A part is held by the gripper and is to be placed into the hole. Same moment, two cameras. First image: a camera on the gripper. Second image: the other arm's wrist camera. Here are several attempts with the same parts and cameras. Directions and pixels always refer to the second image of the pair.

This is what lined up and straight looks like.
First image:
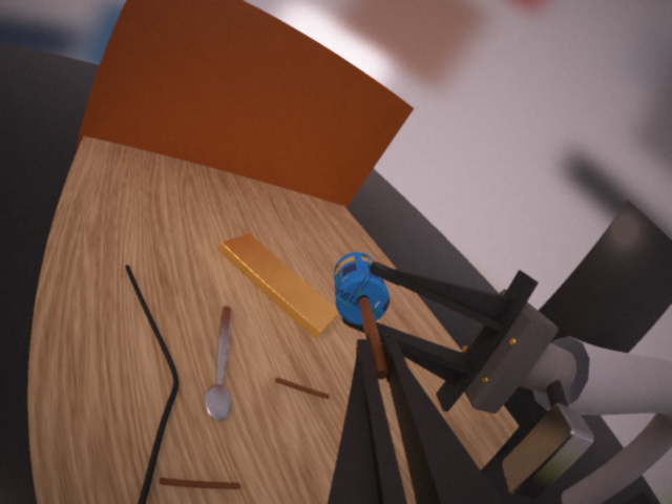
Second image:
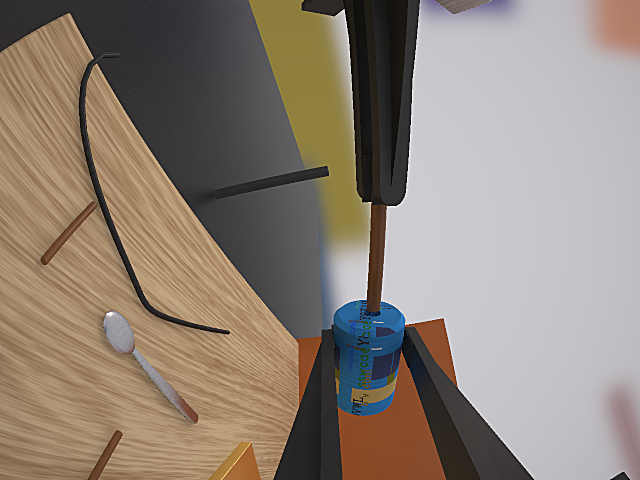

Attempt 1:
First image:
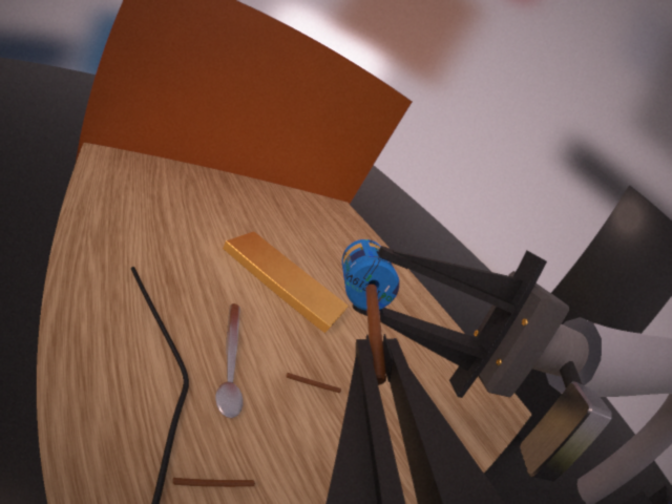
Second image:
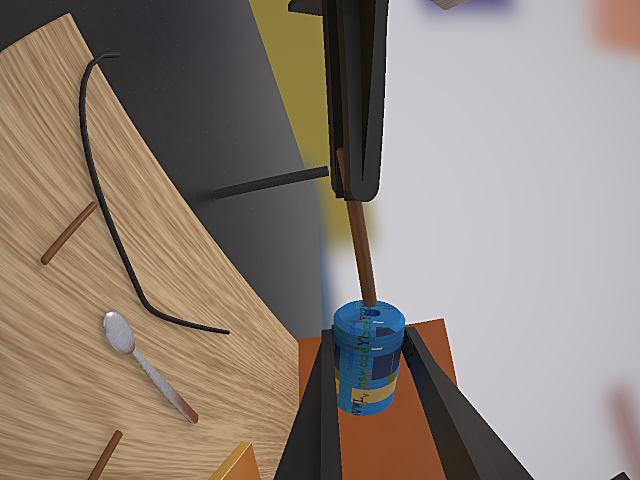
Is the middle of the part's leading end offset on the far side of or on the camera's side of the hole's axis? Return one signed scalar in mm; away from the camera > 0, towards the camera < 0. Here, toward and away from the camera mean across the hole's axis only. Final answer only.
1
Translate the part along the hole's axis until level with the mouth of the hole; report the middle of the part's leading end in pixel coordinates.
[369, 311]
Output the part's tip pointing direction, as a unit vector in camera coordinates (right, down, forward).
[0.19, 0.95, 0.26]
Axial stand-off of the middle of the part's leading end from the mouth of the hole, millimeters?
3 mm

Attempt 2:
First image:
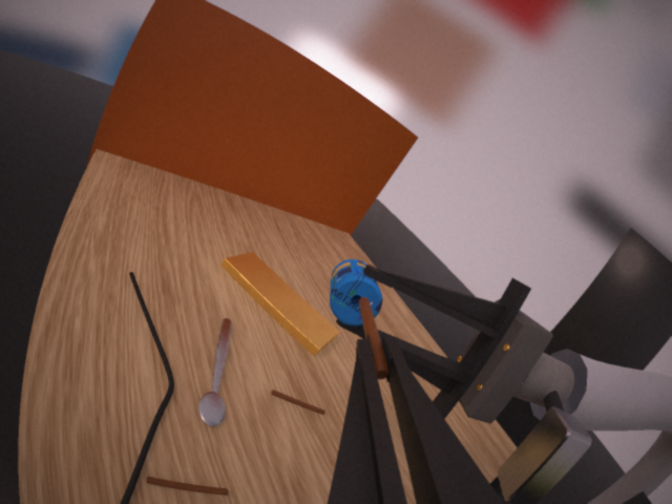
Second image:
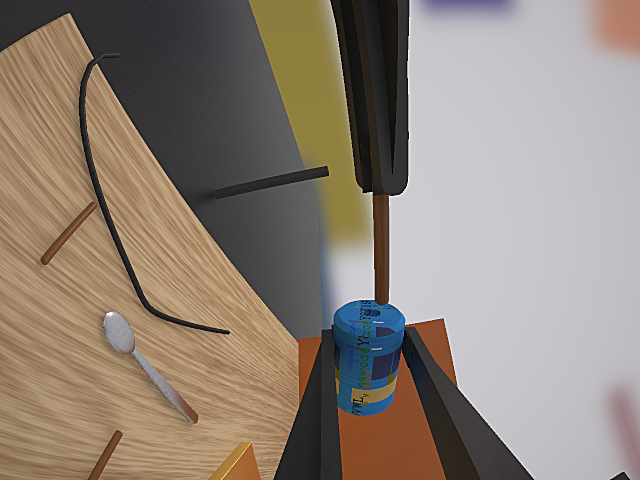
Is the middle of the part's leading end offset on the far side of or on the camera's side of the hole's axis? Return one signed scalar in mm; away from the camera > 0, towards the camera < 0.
-2
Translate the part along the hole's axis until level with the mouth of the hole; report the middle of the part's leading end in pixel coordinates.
[380, 315]
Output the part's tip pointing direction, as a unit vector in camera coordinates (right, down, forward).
[0.08, 0.95, 0.32]
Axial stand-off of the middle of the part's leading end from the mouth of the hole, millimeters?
6 mm

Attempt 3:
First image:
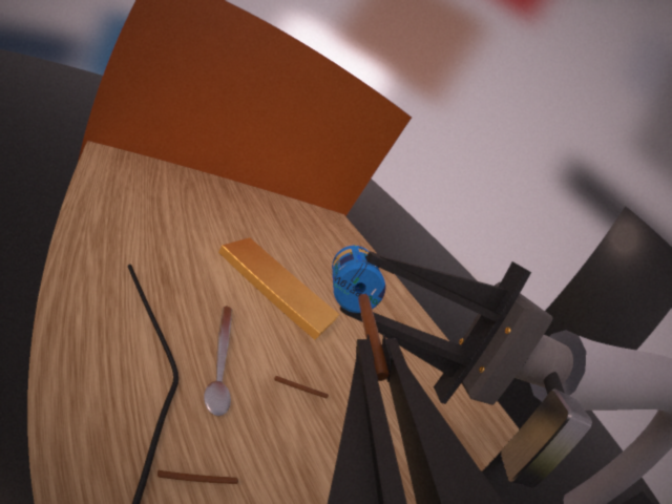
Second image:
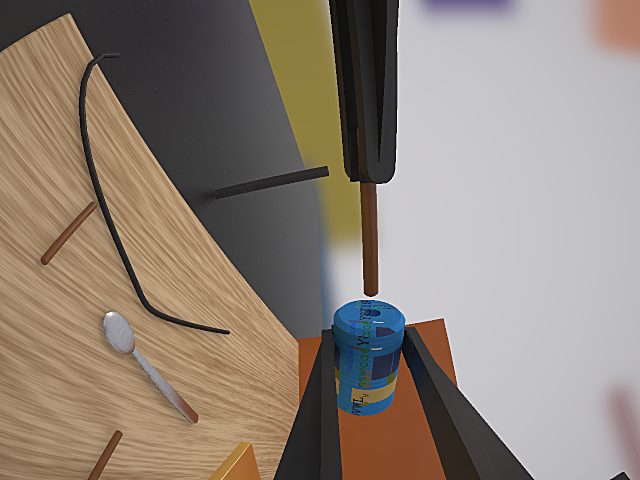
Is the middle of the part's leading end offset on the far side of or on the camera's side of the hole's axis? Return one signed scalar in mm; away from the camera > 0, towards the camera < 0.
-2
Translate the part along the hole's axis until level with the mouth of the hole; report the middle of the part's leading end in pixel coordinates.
[369, 314]
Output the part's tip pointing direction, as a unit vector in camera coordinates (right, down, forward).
[0.07, 0.95, 0.29]
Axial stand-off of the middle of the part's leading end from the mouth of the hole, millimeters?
10 mm

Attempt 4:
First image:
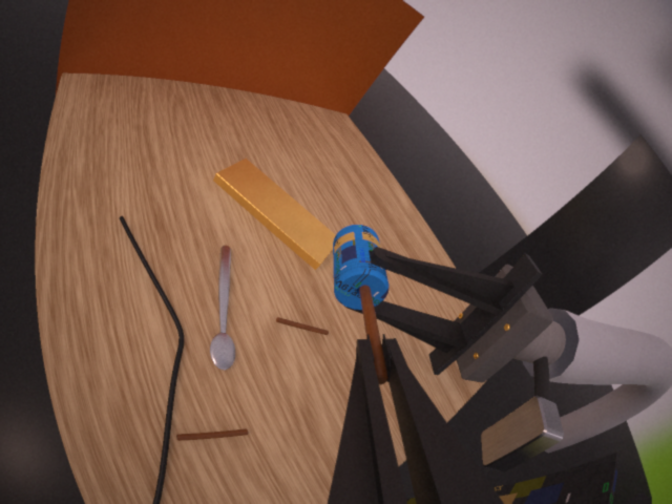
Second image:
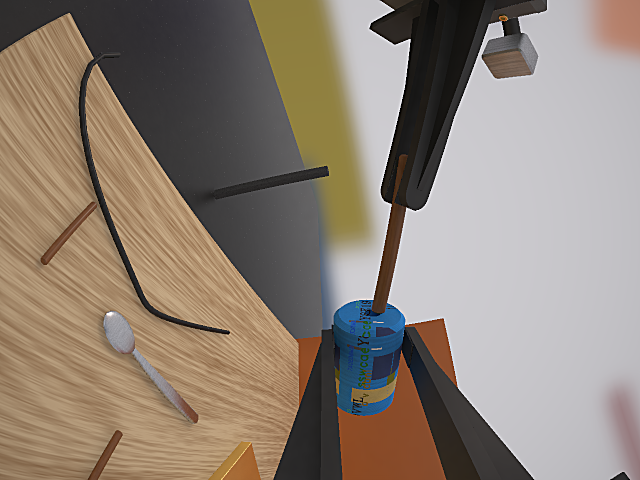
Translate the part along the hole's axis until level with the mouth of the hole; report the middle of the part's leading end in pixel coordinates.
[377, 312]
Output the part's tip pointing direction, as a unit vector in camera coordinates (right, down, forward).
[-0.15, 0.97, 0.19]
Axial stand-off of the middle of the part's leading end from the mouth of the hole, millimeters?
1 mm

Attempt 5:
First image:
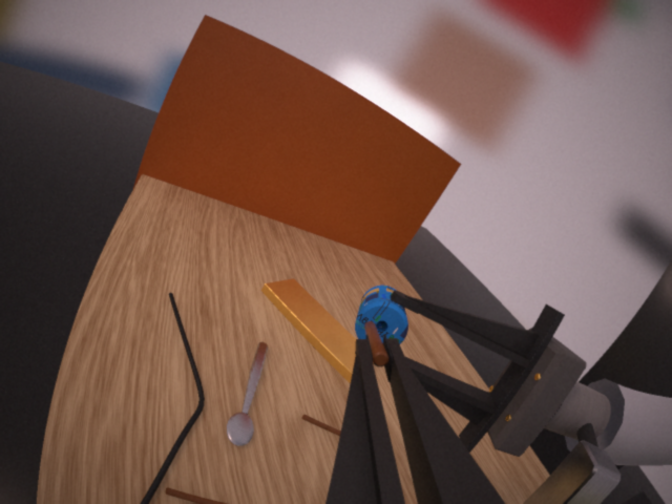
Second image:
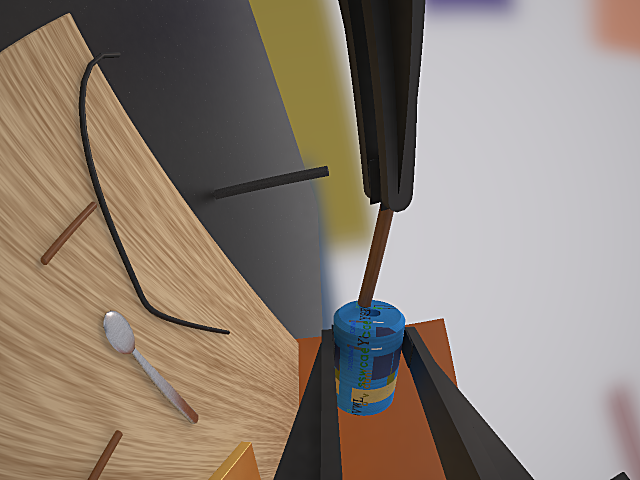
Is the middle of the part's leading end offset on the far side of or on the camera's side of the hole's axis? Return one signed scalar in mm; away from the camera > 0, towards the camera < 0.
6
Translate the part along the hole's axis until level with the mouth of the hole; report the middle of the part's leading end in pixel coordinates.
[363, 306]
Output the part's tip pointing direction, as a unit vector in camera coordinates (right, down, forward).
[-0.17, 0.94, 0.28]
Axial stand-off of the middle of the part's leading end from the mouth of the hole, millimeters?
1 mm
